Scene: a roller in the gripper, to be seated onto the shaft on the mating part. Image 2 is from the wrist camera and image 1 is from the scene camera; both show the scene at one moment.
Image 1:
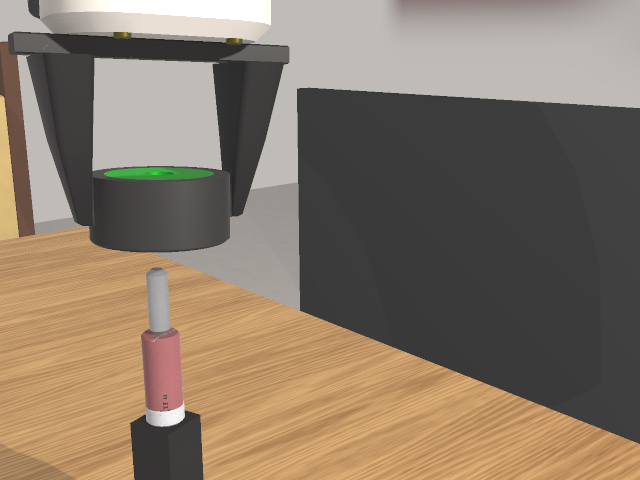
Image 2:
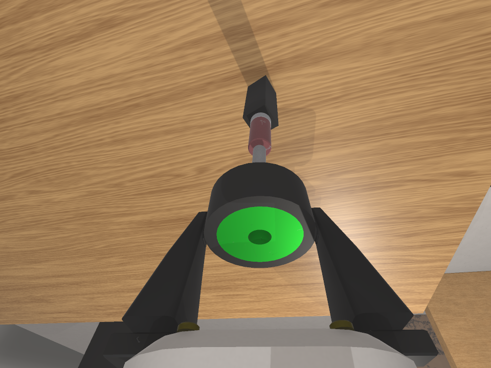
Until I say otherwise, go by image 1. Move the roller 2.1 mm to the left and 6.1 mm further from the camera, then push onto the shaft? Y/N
No. Tilt the roller's back end 2° to the left and 3° nearer to the camera, pivoting on its leading end. Then make that move, and guide it straight on.
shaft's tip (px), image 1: [156, 268]
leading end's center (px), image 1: [161, 238]
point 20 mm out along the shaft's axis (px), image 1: [152, 210]
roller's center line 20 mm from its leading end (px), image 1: [159, 177]
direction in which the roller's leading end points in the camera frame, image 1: [-0.02, 0.98, 0.20]
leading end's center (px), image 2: [258, 200]
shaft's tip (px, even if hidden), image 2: [258, 174]
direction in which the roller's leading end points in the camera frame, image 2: [0.02, -0.63, 0.77]
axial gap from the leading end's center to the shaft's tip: 11.8 mm
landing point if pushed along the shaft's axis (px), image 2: [259, 184]
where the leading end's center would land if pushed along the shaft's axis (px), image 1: [163, 273]

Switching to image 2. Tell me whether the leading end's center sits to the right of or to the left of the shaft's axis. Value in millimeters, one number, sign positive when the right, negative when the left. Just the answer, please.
0.5
